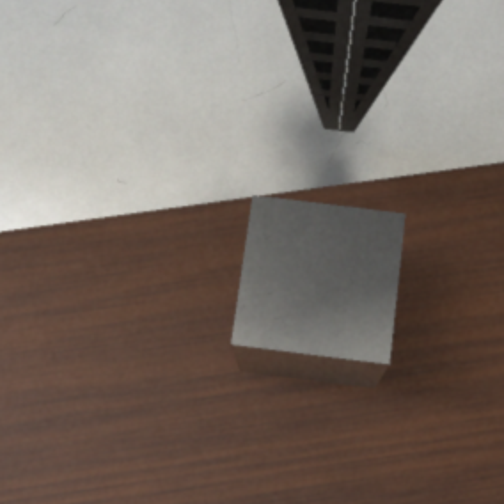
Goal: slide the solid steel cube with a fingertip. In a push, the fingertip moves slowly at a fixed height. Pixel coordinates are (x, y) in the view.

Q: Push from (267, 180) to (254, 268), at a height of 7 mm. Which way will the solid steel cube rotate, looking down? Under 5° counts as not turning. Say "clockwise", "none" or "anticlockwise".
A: anticlockwise
